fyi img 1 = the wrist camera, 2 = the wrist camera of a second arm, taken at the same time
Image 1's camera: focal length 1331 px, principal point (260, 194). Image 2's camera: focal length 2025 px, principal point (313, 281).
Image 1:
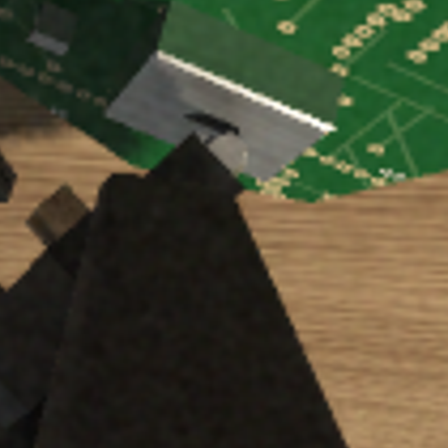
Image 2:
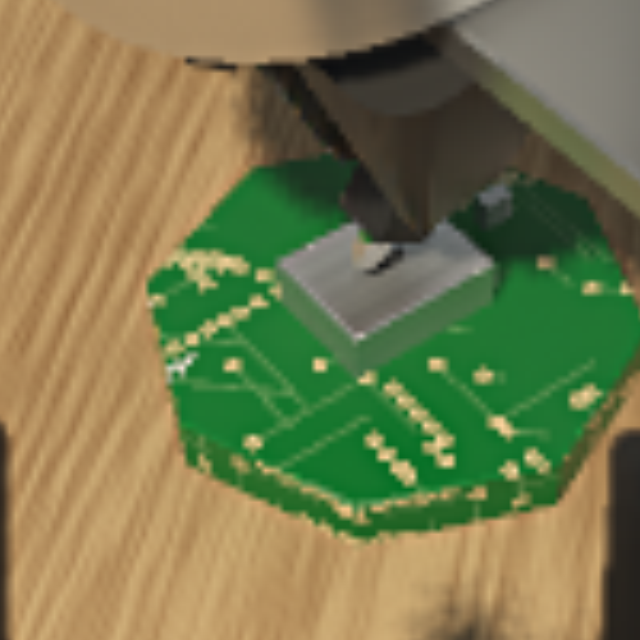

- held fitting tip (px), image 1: (239, 141)
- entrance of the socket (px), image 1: (215, 123)
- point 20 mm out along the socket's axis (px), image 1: (170, 299)
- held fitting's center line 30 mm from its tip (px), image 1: (37, 330)
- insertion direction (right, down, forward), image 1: [0.20, -0.86, 0.47]
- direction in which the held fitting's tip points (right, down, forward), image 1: [0.59, -0.59, 0.55]
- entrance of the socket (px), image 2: (385, 260)
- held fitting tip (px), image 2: (364, 266)
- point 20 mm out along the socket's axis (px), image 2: (383, 127)
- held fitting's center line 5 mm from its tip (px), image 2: (381, 229)
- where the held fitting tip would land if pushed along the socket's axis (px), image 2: (364, 271)
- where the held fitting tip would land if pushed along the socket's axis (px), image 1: (241, 134)
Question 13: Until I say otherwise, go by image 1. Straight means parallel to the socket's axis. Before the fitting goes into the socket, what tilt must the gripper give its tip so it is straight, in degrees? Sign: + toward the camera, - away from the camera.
+8.7°
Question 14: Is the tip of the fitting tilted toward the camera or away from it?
away
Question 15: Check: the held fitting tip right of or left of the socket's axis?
right
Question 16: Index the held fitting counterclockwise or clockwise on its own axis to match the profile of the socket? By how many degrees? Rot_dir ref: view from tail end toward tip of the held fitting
Can't tell exactly from this view: probably between 26.0 deg clockwise and 11.0 deg counterclockwise. I'd look again from closer, or from another side.
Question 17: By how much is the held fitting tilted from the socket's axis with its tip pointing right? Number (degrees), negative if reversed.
26.9
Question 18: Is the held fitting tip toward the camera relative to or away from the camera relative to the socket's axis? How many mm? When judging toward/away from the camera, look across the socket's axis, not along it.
away, 0.8 mm
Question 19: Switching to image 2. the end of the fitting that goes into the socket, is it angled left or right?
left
